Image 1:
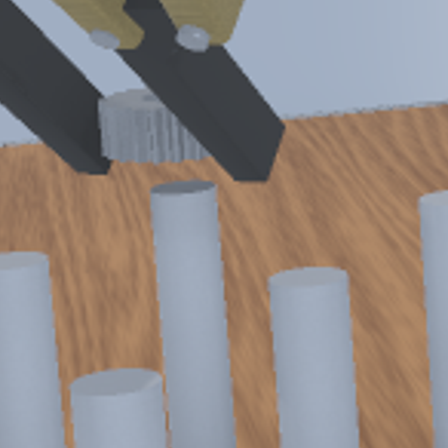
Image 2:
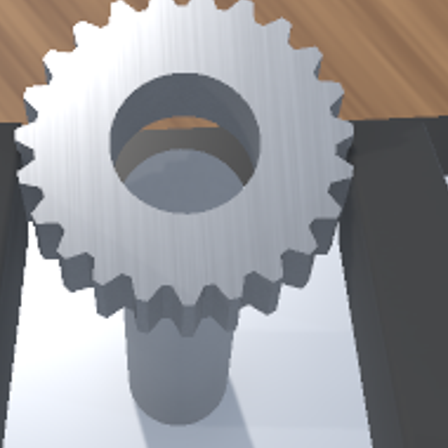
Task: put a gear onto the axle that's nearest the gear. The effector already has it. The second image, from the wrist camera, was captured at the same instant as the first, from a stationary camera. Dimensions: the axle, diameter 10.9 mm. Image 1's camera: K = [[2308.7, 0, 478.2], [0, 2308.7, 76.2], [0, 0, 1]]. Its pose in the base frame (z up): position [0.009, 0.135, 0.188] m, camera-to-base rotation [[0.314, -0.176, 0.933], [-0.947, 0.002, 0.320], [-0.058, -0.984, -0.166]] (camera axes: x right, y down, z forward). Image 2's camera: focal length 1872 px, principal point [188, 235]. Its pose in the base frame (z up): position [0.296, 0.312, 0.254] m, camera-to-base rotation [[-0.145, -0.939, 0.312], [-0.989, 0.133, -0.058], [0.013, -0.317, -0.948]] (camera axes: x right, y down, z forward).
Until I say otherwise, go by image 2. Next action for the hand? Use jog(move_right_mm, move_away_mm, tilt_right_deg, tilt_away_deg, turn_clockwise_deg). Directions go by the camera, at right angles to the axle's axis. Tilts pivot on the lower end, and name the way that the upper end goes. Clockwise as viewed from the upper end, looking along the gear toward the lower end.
jog(0.0, 0.0, 0, 0, 0)
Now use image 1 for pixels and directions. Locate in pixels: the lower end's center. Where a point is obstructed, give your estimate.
[179, 147]
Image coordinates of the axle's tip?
[182, 187]
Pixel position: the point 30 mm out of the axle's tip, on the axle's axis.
[167, 7]
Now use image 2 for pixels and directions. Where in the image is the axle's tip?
[183, 211]
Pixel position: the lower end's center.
[183, 182]
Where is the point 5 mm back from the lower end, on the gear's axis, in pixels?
[184, 160]
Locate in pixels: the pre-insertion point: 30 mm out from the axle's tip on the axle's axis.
[187, 62]
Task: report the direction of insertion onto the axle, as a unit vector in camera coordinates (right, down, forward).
[-0.01, 0.32, 0.95]
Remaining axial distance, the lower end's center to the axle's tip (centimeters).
0.7 cm
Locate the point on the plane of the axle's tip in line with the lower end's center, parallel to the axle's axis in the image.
[183, 211]
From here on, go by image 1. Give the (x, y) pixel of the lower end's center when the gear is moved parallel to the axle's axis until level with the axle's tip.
[182, 187]
